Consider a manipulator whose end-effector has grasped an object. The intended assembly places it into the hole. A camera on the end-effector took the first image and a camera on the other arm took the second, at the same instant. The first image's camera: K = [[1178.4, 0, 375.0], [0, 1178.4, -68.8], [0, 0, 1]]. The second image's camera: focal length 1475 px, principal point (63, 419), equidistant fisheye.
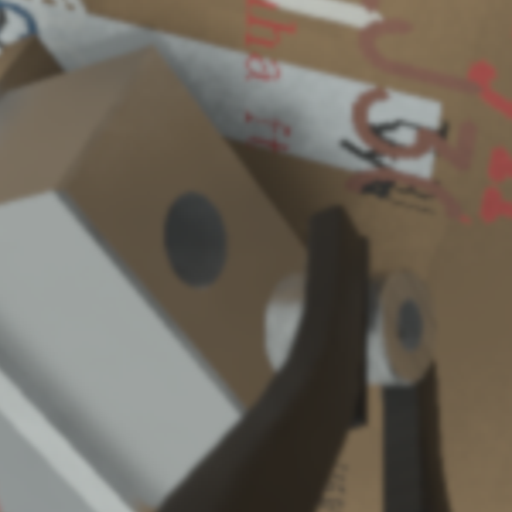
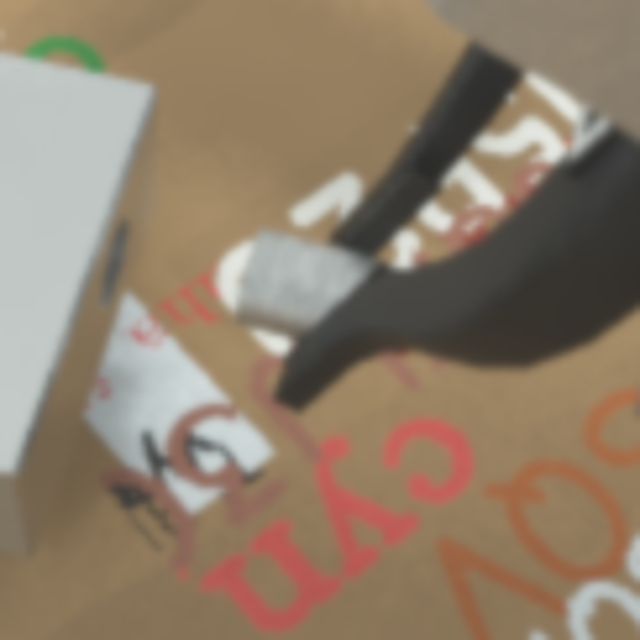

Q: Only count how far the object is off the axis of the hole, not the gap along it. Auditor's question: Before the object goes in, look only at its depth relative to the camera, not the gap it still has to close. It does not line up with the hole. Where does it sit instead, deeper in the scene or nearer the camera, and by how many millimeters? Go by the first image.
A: Nearer the camera, 7.2 mm

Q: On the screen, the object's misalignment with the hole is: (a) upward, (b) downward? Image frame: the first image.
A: (b) downward

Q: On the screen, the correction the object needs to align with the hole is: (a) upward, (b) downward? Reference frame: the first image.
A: (a) upward

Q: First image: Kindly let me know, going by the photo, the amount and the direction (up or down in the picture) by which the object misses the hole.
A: Down, 13.8 mm

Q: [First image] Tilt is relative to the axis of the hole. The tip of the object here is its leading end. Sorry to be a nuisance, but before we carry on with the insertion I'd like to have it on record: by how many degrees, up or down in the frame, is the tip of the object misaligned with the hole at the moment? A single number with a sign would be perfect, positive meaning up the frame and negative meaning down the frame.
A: +6°
